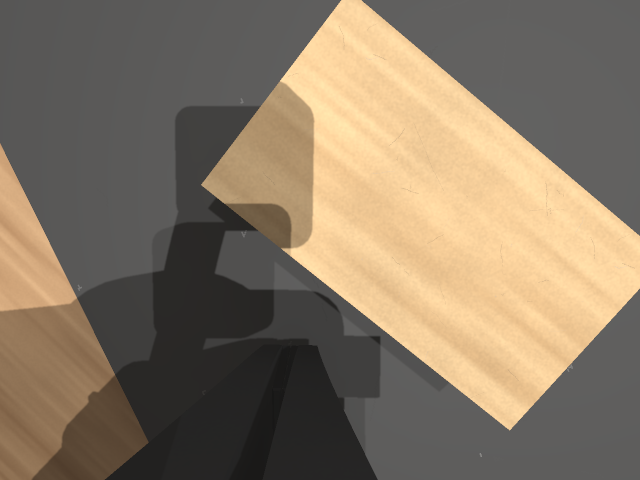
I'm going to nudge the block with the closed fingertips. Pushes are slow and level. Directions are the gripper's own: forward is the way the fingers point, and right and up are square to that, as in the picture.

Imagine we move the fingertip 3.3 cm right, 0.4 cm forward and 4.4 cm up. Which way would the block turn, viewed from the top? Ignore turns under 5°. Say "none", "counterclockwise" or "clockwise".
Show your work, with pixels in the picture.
The push goes from [291, 365] to [405, 222].
In the picture, it goes mostly up.
The center of mass is at [416, 219]. Projected to the push's height, it's at [411, 219].
The push's line passes through the center of mass.
Pushing up, through the center of mass, slides it with almost no turn.
Answer: none

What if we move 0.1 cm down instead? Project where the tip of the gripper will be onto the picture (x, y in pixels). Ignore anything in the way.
[291, 369]
